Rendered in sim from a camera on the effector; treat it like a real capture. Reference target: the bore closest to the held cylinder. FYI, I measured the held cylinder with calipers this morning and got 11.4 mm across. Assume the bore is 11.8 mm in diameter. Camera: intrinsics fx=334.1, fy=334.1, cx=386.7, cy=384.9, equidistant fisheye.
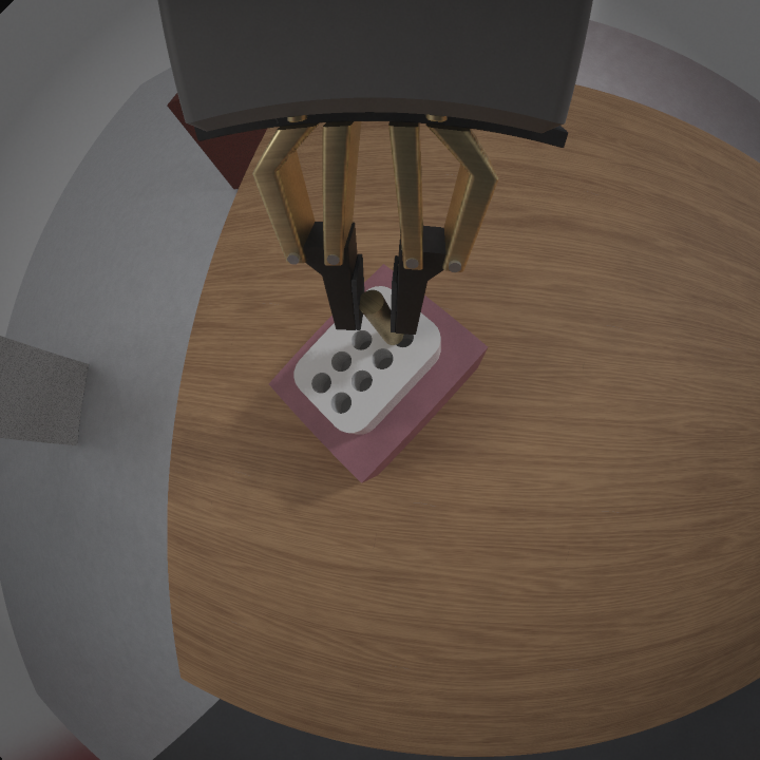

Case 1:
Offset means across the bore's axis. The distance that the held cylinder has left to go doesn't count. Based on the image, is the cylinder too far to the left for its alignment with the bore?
Yes

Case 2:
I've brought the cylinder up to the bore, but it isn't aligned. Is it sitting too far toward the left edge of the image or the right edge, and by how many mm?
The left edge, 4.6 mm

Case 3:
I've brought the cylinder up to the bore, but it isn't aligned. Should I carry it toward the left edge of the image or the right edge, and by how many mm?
The right edge, 4.6 mm

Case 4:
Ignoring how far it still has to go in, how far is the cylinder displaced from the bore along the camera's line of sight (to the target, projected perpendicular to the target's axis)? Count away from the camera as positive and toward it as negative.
+2.7 mm

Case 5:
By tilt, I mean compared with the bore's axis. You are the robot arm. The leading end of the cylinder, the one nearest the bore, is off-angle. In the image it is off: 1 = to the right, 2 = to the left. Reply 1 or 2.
1

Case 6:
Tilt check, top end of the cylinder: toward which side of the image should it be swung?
Right

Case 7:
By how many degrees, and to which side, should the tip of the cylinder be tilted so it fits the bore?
4° to the left
